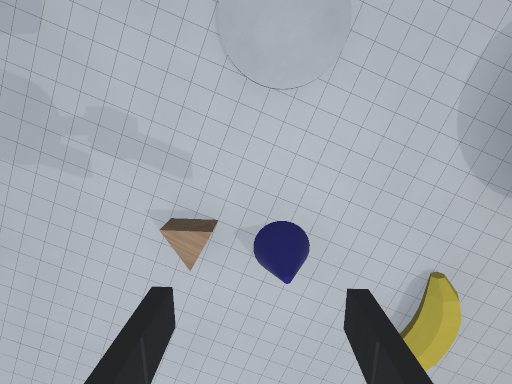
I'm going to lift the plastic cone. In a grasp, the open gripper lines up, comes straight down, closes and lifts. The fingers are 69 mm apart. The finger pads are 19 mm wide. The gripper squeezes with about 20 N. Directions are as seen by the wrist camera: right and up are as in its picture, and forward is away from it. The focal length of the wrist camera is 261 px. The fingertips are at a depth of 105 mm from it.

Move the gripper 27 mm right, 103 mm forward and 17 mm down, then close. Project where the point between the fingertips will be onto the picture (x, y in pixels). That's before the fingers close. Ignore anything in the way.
[291, 272]

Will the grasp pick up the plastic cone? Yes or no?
Yes

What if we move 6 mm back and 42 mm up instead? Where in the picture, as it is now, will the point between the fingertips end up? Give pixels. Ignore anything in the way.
[259, 204]

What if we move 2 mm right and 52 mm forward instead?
[261, 269]
